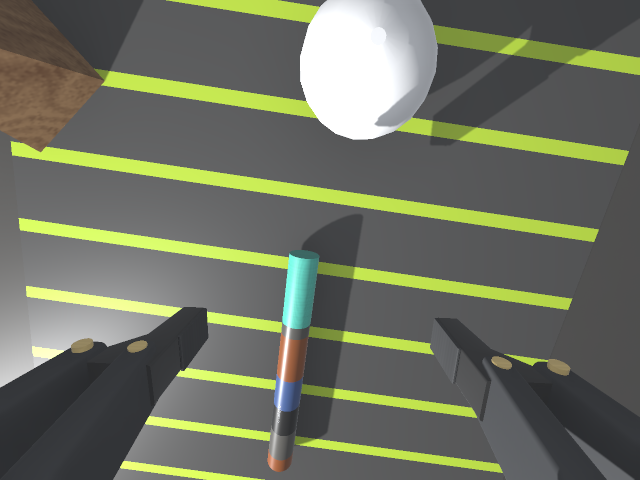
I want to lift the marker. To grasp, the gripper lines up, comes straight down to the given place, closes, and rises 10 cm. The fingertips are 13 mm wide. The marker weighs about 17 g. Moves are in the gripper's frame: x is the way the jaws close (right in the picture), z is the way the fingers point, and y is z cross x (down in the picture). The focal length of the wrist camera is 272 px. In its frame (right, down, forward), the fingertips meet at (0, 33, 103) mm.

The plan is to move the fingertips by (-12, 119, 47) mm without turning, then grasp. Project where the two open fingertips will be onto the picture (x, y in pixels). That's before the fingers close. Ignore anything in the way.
(230, 450) and (362, 457)

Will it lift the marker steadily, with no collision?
Yes.

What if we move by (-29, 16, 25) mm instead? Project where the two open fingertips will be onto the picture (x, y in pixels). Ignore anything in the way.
(172, 324) and (347, 331)

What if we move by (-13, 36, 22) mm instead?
(205, 363) and (378, 371)
